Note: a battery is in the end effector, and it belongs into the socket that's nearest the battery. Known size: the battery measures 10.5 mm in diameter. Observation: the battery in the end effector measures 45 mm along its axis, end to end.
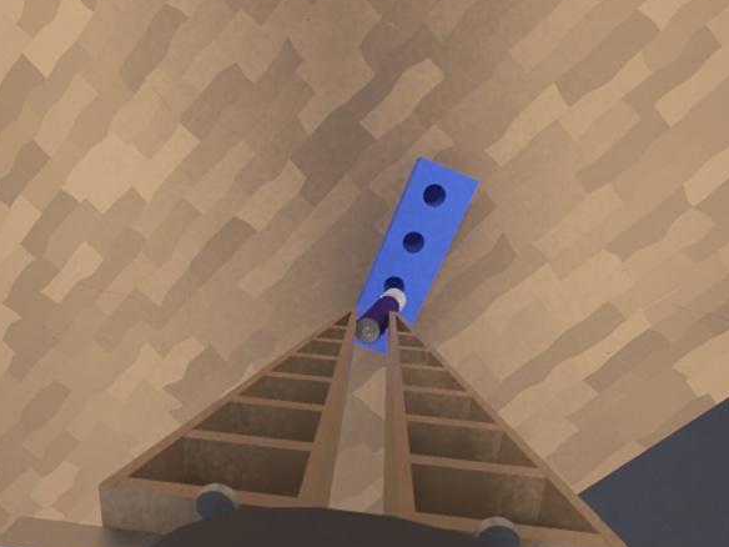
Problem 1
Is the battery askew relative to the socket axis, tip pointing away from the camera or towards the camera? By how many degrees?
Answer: Away, 3°

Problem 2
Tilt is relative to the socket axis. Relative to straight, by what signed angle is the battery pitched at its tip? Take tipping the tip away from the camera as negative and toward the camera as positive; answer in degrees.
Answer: -3°
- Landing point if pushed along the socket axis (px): (394, 286)

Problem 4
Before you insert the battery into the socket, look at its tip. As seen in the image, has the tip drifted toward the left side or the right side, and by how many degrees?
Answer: The right side, 14 degrees

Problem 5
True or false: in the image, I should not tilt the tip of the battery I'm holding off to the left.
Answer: False
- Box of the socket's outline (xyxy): [383, 276, 404, 296]
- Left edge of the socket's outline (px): (383, 287)
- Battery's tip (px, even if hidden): (394, 299)

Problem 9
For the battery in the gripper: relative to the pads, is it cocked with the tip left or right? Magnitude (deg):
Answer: Right, 14°
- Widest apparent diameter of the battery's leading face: 22 px
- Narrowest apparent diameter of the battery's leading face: 20 px
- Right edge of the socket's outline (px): (404, 286)
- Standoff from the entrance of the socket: 20.8 mm
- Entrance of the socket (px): (394, 286)
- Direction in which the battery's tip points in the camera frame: [0.32, -0.23, 0.92]
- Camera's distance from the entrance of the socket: 22.2 cm
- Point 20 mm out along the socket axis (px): (394, 298)
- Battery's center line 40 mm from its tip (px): (370, 327)
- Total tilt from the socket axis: 15°
